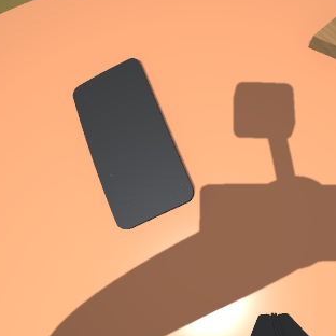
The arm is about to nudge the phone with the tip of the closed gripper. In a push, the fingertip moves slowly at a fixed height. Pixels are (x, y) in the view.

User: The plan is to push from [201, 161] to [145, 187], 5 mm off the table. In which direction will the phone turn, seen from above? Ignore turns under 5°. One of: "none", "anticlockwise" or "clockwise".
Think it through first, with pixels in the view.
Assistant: In the view, it goes mostly left.
The center of mass is at [127, 138].
The push's line passes below the center of mass.
Pushing left, below the center of mass, turns it clockwise.
Answer: clockwise
